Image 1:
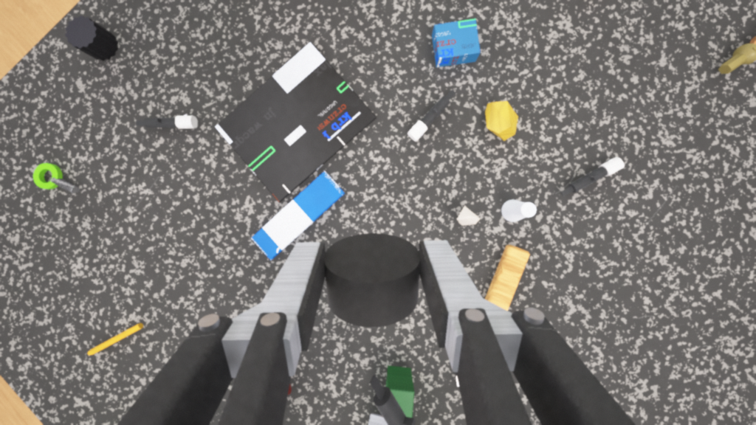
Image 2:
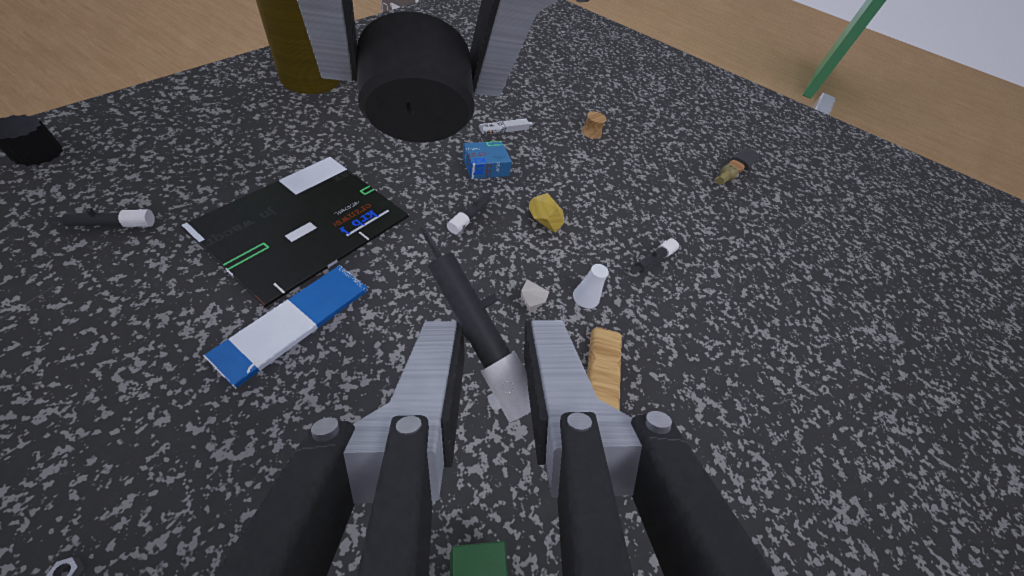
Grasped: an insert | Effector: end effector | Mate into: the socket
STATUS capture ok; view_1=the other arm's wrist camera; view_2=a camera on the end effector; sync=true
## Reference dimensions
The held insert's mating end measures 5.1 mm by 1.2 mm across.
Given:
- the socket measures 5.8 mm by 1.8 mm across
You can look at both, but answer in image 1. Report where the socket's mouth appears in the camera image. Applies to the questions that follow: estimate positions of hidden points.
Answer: (364, 302)
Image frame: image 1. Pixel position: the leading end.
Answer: (371, 379)
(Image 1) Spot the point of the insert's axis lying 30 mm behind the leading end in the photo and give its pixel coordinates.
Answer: (398, 422)
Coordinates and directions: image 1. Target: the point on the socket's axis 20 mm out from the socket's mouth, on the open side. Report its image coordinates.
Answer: (365, 339)
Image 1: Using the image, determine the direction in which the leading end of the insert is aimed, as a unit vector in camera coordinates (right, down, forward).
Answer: [-0.42, -0.86, -0.29]
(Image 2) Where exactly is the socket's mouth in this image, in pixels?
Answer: (408, 108)
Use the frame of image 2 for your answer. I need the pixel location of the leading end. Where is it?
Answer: (423, 229)
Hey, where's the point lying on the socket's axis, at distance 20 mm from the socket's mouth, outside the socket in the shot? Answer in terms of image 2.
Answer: (411, 165)
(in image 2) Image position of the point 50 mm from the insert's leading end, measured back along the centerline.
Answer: (507, 377)
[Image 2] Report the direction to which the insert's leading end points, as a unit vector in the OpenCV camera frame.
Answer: [-0.50, -0.85, 0.13]
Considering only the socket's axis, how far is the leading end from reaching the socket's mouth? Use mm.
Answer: 42.0 mm
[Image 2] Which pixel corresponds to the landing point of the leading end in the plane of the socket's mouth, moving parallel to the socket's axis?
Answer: (416, 105)
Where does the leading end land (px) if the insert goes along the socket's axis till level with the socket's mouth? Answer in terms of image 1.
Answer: (370, 305)
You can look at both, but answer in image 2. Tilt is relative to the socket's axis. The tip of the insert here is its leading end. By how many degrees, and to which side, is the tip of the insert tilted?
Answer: 25° to the left
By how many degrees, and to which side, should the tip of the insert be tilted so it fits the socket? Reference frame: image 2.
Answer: 25° to the right
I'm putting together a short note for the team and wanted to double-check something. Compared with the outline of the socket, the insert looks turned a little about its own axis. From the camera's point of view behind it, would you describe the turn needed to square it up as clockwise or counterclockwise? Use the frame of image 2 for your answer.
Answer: Clockwise
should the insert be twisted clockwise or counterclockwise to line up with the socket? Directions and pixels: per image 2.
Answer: clockwise
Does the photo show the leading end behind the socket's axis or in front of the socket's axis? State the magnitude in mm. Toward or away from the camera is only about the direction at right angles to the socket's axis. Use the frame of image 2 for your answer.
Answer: in front, 1.7 mm
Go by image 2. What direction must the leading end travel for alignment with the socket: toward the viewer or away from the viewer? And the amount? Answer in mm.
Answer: away, 1.7 mm
